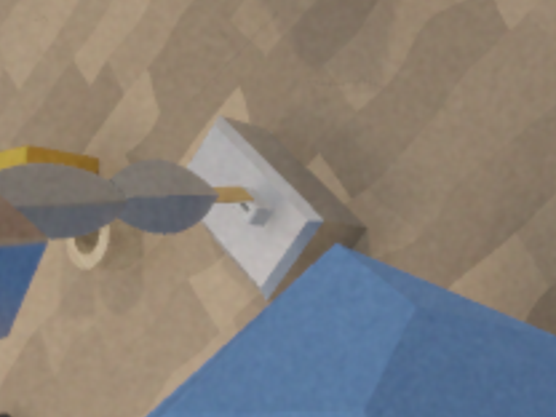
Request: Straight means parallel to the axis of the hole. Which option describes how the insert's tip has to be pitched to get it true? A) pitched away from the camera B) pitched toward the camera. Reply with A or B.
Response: B
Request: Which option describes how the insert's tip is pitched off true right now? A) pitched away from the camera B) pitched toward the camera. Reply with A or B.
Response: A
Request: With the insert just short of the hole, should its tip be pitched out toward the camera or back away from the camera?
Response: Out toward the camera
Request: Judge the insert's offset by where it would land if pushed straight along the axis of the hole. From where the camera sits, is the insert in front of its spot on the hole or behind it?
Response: in front
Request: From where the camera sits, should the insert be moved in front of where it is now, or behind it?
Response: behind
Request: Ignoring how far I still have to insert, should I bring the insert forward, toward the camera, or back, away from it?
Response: I should bring it back.
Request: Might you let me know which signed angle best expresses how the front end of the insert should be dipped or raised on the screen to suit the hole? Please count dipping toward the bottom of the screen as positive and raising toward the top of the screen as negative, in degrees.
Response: +7°
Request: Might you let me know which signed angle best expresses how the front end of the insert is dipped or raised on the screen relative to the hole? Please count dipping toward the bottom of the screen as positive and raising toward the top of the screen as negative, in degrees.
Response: -7°
